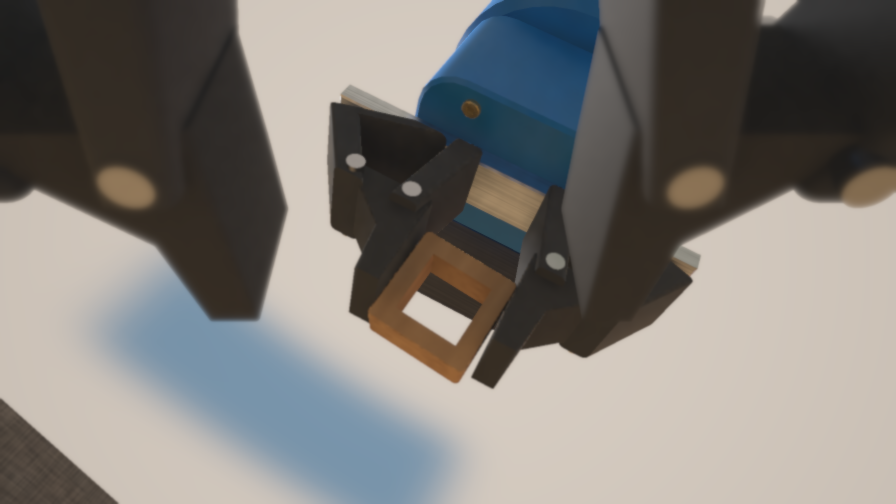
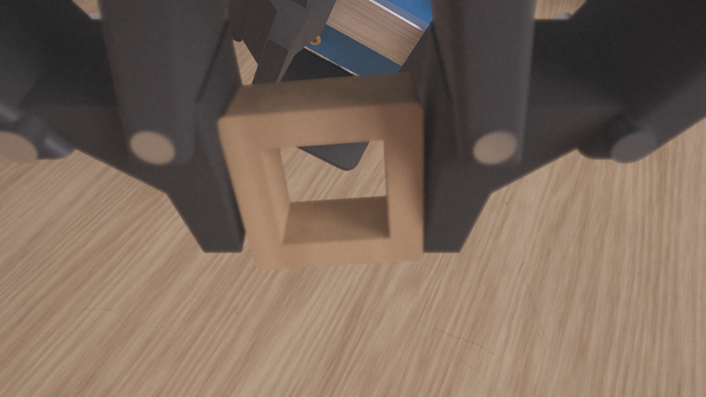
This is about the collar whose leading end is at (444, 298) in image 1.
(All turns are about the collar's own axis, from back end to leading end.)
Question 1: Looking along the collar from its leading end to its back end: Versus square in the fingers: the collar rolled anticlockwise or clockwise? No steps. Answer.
clockwise
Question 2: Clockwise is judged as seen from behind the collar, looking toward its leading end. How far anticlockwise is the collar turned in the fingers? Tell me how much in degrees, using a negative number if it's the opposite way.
4.9
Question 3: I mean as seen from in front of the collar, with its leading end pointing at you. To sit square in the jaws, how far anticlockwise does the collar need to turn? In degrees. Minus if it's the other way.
4.9
